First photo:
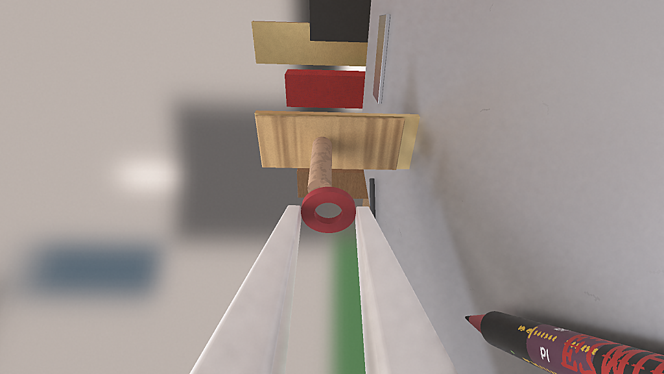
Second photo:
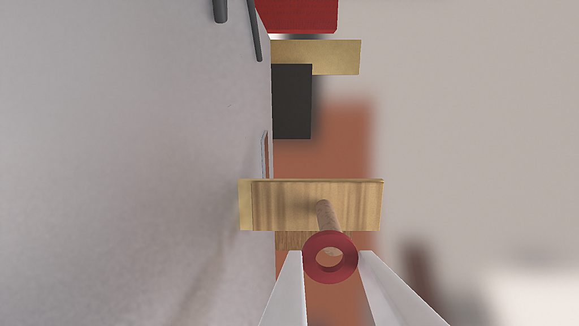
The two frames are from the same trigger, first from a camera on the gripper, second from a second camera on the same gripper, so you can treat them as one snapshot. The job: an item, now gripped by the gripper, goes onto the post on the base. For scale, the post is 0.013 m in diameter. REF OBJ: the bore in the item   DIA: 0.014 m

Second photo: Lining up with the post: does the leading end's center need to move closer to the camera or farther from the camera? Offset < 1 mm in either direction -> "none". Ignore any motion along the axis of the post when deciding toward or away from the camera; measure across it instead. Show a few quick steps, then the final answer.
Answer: The second photo: leading end at (328, 254), post at (334, 245)
The first photo: leading end at (328, 207), post at (319, 189)
Let g be the gap along the axis, d the offset away from the second photo's camera, and s the offset to the right in the second photo
s ≈ -4.1 mm
In the second photo it looks 3.3 mm out along the axis: 0.55 g + 0.83 d + 0.02 s = 3.3
In the first photo it looks 9.0 mm out along the axis: 0.6 g - 0.76 d + 0.25 s = 9.0
Solving: g = 11.9 mm, d = -3.8 mm
Answer: Farther

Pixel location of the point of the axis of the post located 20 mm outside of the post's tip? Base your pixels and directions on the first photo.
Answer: (318, 214)

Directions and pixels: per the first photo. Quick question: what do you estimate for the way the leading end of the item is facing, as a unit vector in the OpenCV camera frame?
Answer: [-0.01, -0.60, 0.80]

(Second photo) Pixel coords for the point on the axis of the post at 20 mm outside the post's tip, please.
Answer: (341, 269)

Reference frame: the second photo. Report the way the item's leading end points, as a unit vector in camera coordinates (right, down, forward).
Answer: [0.00, -0.24, 0.97]

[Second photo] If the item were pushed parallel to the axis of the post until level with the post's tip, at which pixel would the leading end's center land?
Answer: (325, 241)

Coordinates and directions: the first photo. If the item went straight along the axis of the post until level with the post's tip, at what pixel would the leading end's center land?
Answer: (328, 193)
